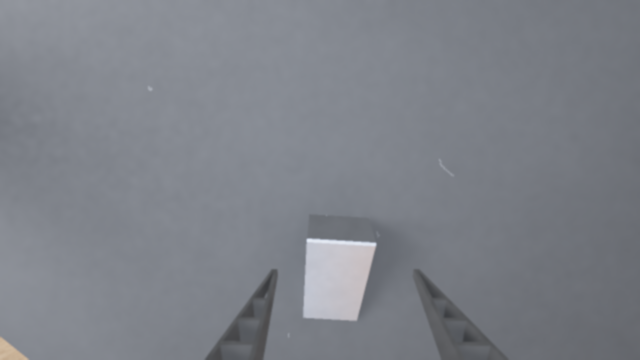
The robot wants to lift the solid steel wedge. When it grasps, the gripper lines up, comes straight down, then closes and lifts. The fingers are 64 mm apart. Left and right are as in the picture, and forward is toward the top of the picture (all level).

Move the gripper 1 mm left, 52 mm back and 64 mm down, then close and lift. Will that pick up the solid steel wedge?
Yes.

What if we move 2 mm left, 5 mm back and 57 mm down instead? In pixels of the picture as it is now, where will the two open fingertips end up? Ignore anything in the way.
(285, 225) and (386, 225)

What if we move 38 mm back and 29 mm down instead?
(286, 297) and (394, 297)

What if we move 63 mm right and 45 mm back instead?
(403, 347) and (527, 347)
